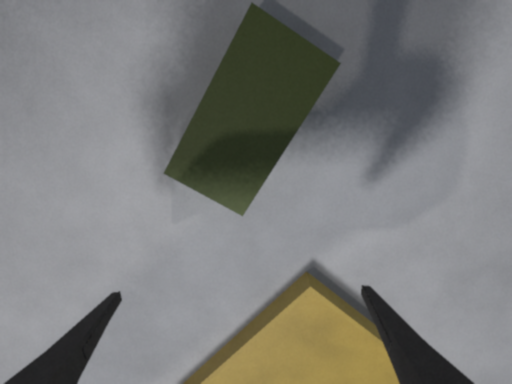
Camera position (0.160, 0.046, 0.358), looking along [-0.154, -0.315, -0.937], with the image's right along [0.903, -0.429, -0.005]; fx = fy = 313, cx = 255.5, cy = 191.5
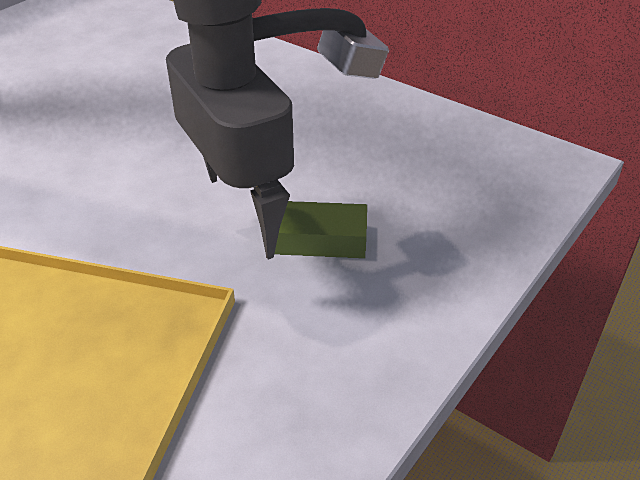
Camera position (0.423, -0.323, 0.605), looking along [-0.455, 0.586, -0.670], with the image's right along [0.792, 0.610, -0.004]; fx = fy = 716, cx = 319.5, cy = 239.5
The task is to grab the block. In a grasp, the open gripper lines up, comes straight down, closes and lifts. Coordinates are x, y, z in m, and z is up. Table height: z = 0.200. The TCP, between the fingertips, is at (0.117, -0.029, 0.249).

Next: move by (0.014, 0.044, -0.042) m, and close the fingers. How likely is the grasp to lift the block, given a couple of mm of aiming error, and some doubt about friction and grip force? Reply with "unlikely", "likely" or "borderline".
likely

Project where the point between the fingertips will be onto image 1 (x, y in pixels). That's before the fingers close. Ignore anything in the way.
(230, 160)
